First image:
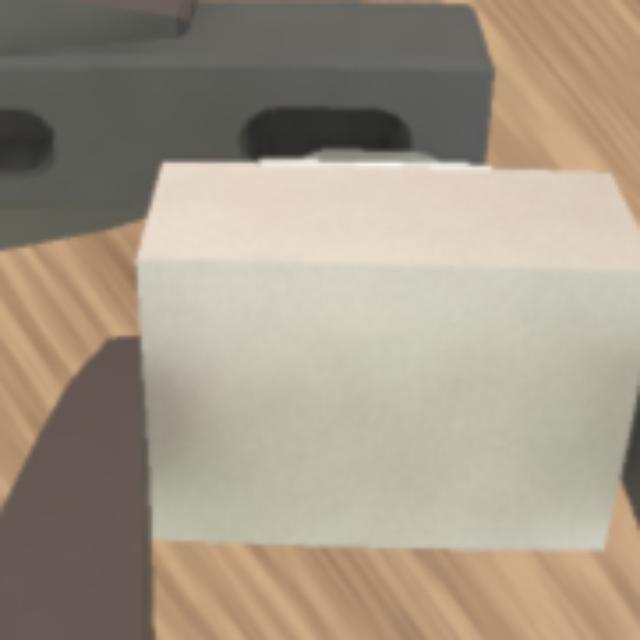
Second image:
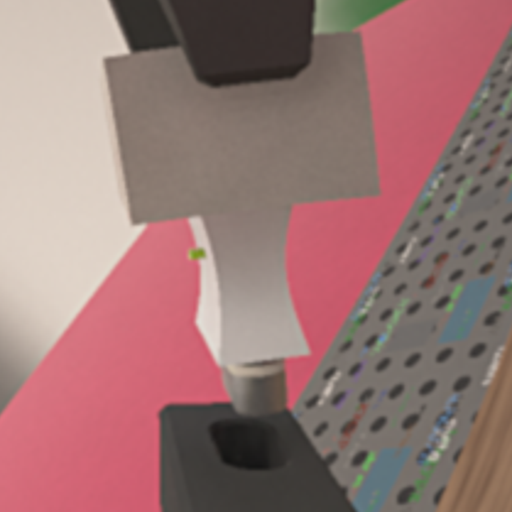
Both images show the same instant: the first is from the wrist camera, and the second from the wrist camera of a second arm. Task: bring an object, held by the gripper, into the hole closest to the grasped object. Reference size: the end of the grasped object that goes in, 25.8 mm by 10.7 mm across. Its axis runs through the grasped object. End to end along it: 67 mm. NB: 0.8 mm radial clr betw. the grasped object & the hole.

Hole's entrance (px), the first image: x=325, y=144
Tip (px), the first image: x=370, y=180
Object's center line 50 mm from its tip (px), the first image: x=385, y=340
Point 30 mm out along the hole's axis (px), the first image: x=329, y=245
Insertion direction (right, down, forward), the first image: [0.12, -0.61, 0.78]
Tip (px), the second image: x=254, y=395
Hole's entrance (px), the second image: x=248, y=442
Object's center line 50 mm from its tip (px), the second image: x=223, y=145
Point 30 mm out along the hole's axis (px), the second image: x=250, y=290
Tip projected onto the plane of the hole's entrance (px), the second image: x=253, y=429
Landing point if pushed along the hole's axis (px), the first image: x=368, y=157
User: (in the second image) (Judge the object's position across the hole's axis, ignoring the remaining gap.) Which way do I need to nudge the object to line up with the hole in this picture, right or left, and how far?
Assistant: Left, 1.0 mm
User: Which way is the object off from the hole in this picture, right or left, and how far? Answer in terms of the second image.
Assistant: Right, 1.0 mm
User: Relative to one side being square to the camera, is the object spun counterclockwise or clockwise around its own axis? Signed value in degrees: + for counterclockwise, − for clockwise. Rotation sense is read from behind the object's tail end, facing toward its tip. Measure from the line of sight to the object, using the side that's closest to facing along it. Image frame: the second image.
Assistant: 8.2
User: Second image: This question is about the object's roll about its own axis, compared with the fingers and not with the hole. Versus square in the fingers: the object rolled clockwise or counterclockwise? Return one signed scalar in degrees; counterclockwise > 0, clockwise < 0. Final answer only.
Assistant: -0.4
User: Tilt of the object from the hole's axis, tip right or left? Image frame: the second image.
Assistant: Right
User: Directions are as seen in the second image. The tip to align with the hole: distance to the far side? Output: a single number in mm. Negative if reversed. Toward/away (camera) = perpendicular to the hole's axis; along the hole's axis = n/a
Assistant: -7.6
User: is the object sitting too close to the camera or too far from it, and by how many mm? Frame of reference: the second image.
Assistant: too far from the camera, 7.6 mm
